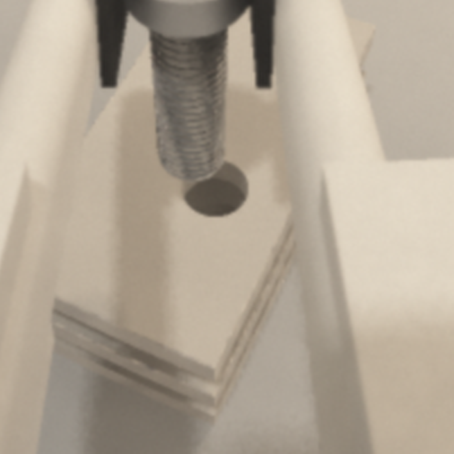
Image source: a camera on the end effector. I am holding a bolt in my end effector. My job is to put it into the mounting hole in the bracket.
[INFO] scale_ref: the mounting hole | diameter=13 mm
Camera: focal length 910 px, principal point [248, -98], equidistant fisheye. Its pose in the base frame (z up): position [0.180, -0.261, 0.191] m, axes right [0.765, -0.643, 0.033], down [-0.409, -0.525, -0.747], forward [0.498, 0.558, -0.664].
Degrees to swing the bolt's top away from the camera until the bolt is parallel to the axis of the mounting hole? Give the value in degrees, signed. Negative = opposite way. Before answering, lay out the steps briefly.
If it were straight, the bolt would be seen about 32° from end-on
It's seen about 32° from end-on
Its top leans 32 - 32 = 0°
Final answer: 0

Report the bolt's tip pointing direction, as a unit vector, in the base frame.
[0.00, 0.00, -1.00]

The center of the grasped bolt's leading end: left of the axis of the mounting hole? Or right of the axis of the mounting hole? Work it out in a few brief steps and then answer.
Tip at [191, 154], mounting hole at [215, 187]
Gap along the axis ≈ 16.0 mm
Pushed straight in, it lands at [193, 199]
Its miss has a component of 22.2 px left
Scale that way ≈ 5.24 px/mm
Offset = 22.2 / 5.24 = 4.2 mm
Final answer: Left

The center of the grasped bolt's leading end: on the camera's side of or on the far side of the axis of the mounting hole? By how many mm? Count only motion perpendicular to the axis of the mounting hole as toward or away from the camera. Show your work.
Tip at [191, 154], mounting hole at [215, 187]
Gap along the axis ≈ 16.0 mm
Pushed straight in, it lands at [193, 199]
Its miss has a component of 11.2 px towards the camera
Scale that way ≈ 4.47 px/mm
Offset = 11.2 / 4.47 = 2.5 mm
Final answer: 2.5 mm to the camera's side
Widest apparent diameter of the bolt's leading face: 65 px
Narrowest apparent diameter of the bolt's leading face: 54 px
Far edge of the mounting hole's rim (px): [214, 159]
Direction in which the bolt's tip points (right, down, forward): [-0.03, 0.75, 0.66]
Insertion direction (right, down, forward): [-0.03, 0.75, 0.66]
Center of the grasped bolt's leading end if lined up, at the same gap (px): [215, 142]
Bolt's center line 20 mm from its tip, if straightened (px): [189, 87]
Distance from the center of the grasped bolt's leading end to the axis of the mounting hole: 4.9 mm
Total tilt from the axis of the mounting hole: 0 degrees
